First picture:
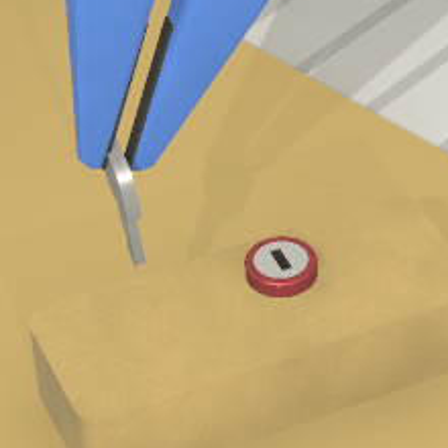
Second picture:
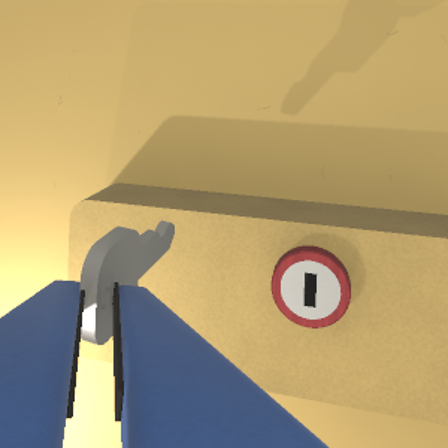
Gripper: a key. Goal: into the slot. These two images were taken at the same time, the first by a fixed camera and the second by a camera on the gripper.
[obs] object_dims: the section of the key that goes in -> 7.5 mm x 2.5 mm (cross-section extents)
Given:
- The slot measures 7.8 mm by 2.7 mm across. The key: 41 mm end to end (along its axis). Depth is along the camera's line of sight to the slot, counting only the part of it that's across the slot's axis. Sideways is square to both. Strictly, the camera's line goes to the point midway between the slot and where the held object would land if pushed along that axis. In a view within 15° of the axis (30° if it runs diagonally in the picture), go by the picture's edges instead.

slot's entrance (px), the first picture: [280, 259]
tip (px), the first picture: [138, 261]
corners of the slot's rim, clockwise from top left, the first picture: [269, 251], [279, 248], [292, 267], [282, 270]
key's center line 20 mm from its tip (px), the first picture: [125, 207]
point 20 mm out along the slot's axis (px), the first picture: [278, 198]
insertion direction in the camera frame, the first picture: [-0.02, 0.72, 0.70]
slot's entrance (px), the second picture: [310, 290]
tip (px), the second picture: [169, 229]
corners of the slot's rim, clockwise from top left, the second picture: [304, 272], [317, 274], [315, 307], [303, 305]
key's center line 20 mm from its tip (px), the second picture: [135, 260]
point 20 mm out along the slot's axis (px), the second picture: [306, 324]
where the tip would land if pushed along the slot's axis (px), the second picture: [173, 225]
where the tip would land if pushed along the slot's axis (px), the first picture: [139, 271]
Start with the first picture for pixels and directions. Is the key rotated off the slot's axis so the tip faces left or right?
right
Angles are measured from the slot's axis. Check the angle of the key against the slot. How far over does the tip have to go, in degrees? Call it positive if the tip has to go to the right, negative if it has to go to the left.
-4°
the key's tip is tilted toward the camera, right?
no
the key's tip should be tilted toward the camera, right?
yes
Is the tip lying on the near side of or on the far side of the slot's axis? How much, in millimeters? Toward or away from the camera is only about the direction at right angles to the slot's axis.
0.6 mm to the near side
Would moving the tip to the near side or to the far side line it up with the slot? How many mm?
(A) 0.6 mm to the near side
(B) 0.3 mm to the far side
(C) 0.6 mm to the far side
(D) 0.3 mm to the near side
C
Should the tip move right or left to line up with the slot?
right
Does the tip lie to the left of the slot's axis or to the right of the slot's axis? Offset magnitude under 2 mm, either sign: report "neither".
left
